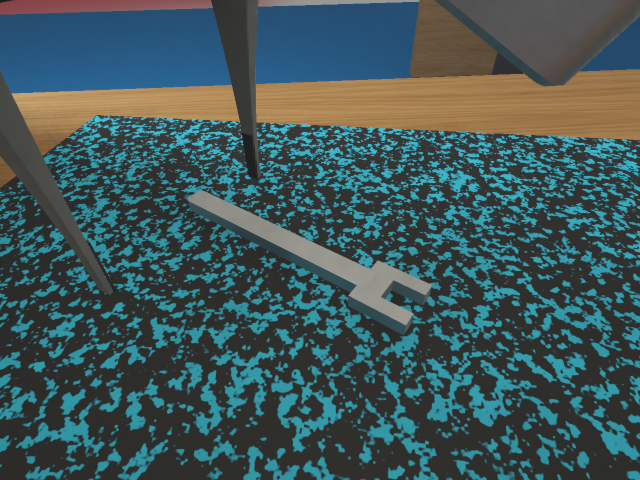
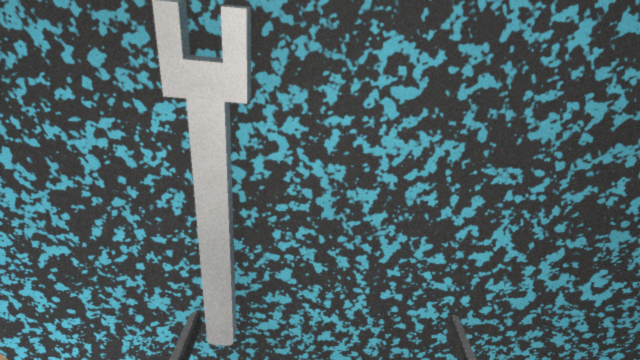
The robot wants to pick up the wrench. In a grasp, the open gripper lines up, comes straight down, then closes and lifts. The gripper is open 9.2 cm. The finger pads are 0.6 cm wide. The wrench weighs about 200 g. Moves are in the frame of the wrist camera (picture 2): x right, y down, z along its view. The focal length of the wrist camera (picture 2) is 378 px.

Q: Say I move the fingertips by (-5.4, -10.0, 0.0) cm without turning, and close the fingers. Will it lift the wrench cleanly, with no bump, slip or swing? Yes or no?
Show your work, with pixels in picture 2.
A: Open fingertips: (56, 52) and (300, 53)
Their height above the table: 0.4 cm
Way in: clear.
The fingers overlap it by 0.5 cm from their tips.
Width at the pads: 3.2 cm
Once gripped, the pads press on it head-on.
Weight: about 200 g
Center of mass: (214, 196), 6.2 cm horizontally from the middle of where it's gripped
The pads can hold that.
Answer: Yes
